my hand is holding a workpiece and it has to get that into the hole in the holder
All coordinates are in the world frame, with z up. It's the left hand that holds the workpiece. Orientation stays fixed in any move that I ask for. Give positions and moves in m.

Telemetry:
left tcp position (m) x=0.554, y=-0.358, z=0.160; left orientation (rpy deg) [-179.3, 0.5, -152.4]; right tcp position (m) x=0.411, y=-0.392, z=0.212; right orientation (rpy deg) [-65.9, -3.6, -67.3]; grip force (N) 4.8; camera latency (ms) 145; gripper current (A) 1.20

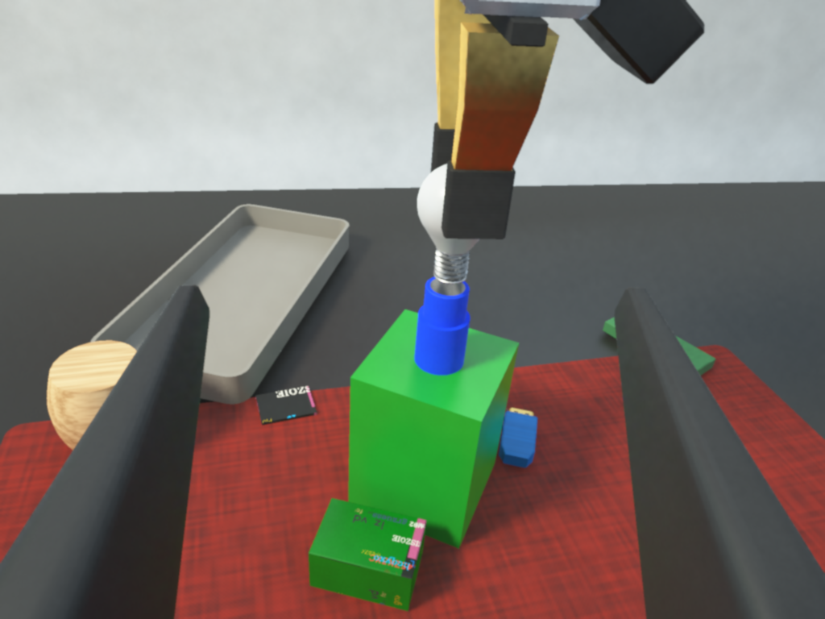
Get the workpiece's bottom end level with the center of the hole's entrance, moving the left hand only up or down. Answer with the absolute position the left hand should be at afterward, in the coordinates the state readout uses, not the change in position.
x=0.554, y=-0.358, z=0.153
